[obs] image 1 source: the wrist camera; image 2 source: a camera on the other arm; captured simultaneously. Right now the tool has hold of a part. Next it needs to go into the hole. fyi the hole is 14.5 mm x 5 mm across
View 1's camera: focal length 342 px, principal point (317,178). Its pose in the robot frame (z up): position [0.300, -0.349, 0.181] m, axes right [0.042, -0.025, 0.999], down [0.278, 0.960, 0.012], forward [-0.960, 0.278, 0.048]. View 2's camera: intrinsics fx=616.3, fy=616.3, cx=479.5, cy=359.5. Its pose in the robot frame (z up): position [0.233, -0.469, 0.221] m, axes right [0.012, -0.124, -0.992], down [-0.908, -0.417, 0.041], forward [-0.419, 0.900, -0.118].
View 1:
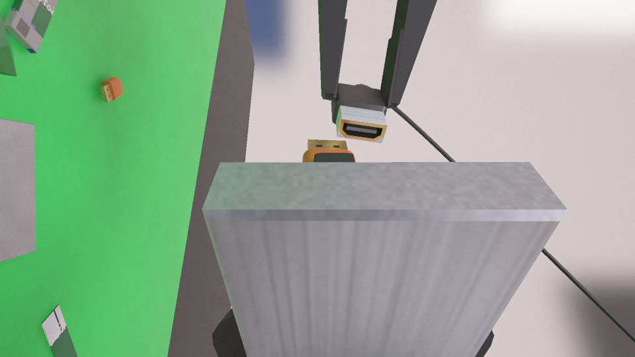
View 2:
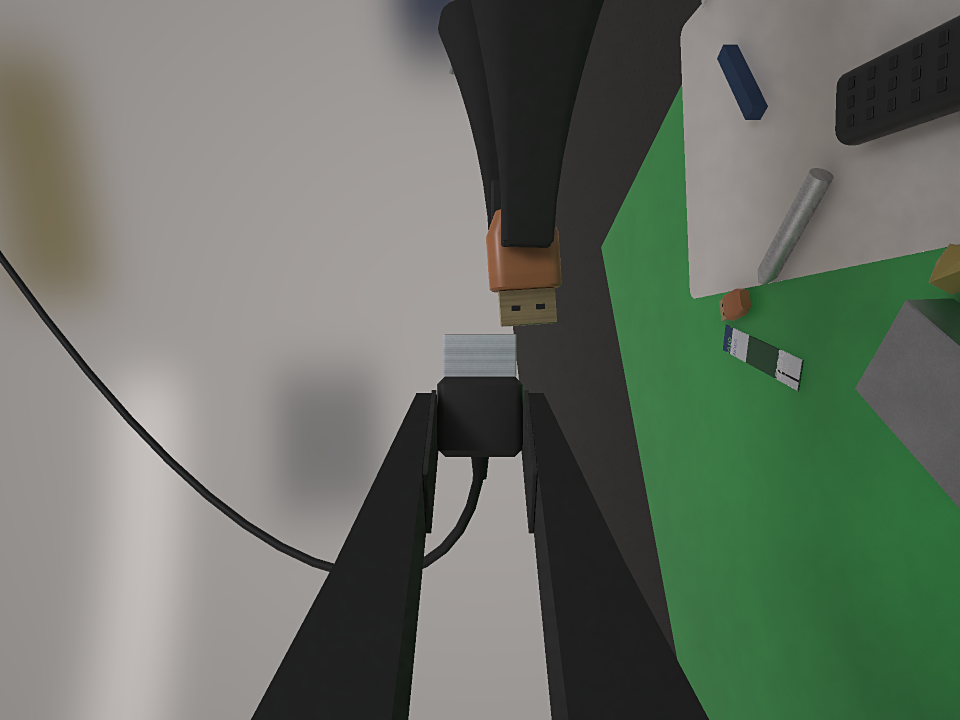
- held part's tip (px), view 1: (326,144)
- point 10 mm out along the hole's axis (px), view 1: (364,146)
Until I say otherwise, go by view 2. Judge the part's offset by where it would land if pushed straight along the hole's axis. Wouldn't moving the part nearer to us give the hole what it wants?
Yes
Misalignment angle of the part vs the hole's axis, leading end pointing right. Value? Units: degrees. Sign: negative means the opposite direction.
4
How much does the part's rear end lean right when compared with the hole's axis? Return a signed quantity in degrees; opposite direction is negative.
-4
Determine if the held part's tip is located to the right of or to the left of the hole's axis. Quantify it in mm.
11.9 mm right
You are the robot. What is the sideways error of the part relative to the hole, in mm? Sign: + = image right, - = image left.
+11.9 mm
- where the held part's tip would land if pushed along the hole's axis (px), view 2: (528,334)
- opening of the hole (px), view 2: (480,334)
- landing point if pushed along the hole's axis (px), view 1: (326,141)
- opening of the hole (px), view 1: (361,131)
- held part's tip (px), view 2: (528,324)
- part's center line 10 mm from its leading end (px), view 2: (525,285)
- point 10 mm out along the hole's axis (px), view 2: (480,293)
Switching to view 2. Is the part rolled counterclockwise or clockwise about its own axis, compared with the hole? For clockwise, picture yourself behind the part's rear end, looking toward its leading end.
counterclockwise
